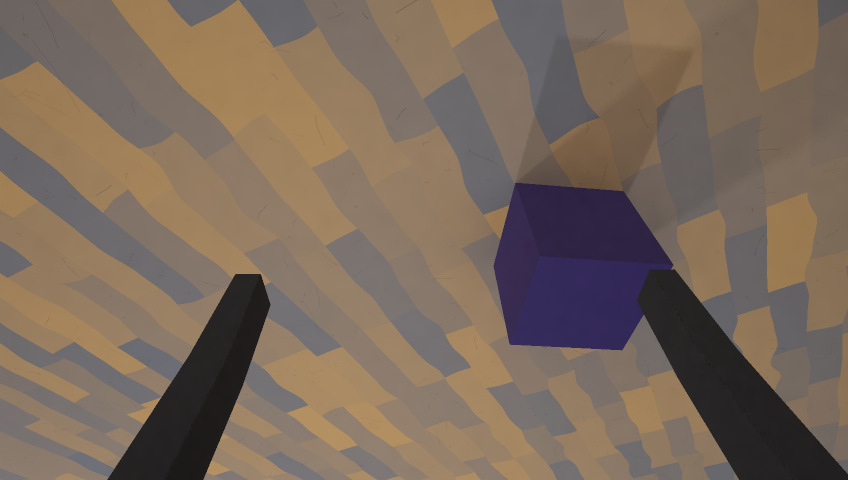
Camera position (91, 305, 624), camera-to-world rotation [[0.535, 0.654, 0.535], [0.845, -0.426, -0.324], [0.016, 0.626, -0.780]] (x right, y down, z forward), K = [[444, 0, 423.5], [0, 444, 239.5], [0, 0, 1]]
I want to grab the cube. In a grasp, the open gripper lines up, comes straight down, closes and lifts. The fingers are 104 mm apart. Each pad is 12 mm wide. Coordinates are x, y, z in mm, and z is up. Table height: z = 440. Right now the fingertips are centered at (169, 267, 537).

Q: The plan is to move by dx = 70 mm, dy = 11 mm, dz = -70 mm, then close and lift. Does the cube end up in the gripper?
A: Yes.

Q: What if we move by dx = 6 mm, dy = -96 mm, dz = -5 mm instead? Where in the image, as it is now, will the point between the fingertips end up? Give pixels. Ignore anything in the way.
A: (233, 392)

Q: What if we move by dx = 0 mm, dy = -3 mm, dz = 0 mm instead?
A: (445, 292)

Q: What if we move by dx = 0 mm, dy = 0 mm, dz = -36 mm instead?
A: (447, 211)
